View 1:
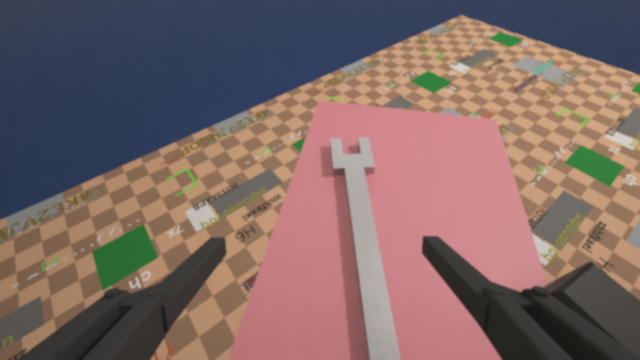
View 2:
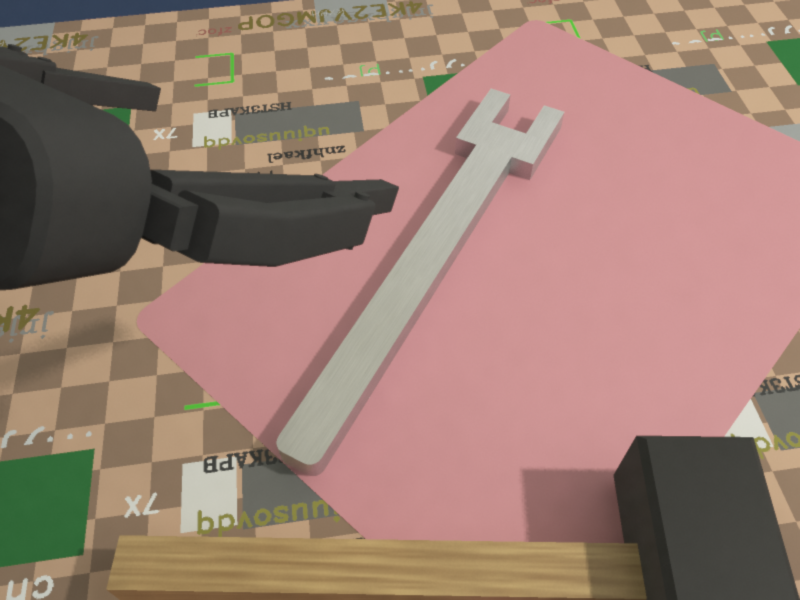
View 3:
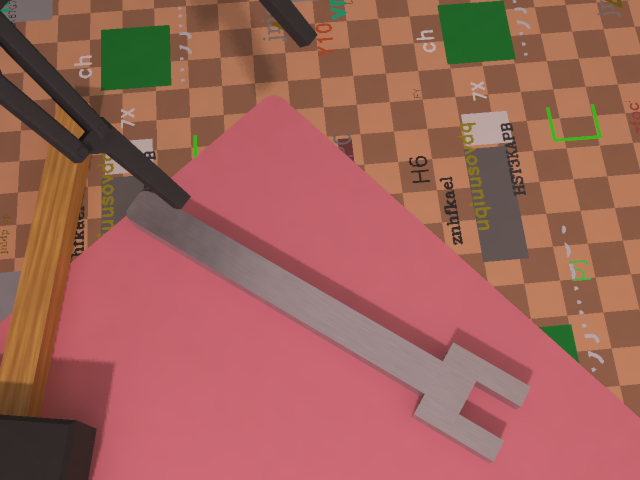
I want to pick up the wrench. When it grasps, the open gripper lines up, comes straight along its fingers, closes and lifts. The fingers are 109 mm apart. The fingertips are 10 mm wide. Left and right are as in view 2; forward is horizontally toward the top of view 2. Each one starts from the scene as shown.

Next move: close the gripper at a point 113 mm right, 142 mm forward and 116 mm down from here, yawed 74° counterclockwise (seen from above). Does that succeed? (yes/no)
no

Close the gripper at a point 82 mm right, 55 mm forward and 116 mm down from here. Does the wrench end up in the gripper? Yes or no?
Yes

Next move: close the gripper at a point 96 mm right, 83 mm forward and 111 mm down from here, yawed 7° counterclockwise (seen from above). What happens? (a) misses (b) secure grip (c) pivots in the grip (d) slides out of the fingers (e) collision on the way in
c

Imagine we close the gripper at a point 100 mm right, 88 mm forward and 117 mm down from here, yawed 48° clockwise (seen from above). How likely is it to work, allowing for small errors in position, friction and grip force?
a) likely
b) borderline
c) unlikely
c

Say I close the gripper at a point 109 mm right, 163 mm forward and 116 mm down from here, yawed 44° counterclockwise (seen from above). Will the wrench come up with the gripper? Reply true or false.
false

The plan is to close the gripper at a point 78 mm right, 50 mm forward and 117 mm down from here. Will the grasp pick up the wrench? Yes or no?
Yes

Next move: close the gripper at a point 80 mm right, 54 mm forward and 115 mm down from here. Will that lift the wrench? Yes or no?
Yes

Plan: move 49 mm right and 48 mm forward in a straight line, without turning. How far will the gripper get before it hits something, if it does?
All the way

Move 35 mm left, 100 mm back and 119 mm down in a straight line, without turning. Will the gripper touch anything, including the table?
Yes
